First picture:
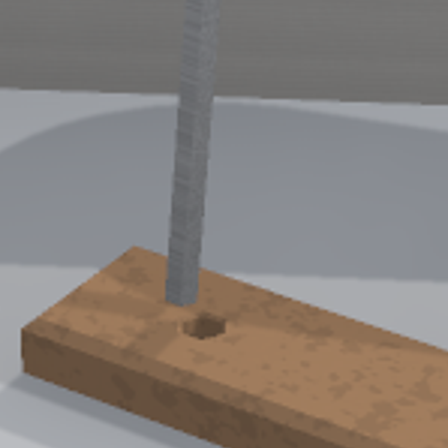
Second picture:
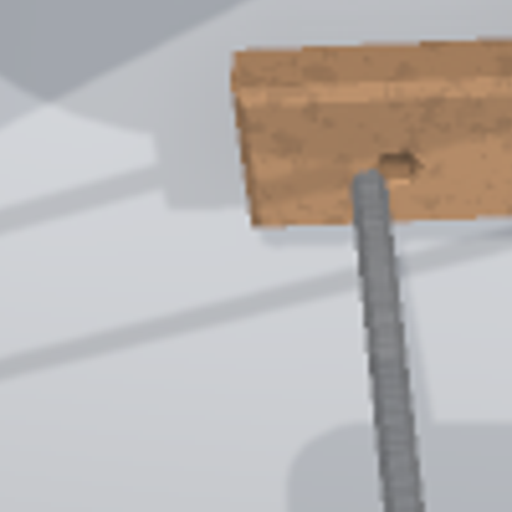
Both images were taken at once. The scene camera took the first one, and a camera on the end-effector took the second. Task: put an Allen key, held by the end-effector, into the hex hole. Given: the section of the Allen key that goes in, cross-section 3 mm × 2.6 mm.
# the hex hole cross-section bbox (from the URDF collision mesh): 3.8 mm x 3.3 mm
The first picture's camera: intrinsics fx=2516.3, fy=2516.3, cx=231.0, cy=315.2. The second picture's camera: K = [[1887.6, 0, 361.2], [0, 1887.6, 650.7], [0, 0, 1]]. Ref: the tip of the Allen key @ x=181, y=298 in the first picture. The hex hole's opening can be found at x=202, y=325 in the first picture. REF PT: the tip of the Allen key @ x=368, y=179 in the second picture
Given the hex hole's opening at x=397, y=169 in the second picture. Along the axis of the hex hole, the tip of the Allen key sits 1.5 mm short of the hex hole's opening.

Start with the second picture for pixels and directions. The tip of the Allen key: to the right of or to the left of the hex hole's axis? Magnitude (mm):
Left, 2.4 mm

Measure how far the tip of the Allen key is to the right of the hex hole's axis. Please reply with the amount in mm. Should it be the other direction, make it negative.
-2.4

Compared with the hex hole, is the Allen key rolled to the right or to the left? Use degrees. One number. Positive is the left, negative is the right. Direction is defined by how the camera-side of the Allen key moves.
0

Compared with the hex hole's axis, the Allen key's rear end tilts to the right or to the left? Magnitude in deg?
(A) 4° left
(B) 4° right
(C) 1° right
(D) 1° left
B

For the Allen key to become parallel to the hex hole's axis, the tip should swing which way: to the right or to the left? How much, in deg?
Right, 4°
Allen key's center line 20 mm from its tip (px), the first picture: x=197, y=81
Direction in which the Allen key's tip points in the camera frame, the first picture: [-0.07, 0.83, 0.55]
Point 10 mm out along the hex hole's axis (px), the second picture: x=399, y=262
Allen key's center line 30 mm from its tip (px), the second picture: x=401, y=482
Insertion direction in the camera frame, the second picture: [-0.01, -0.87, 0.48]
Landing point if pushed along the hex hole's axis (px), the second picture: x=368, y=165
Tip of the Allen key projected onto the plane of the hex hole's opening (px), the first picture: x=181, y=314

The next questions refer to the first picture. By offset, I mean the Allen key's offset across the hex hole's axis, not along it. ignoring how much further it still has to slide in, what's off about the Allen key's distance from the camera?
it's too far

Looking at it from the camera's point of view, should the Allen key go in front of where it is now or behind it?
front
